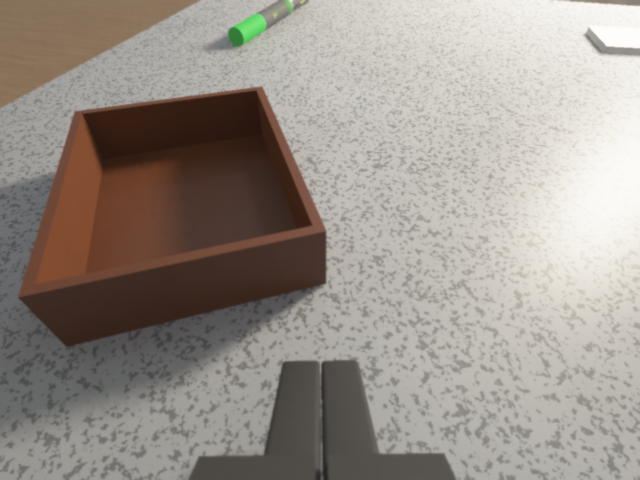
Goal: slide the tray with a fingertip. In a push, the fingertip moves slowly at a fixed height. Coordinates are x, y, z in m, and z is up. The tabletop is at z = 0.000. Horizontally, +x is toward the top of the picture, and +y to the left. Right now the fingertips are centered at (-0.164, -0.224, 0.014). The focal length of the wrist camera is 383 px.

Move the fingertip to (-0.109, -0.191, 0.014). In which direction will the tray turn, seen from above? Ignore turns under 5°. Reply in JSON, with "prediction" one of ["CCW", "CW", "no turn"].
{"prediction": "no turn"}

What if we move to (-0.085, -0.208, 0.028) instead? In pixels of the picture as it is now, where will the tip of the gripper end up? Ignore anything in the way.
(282, 179)
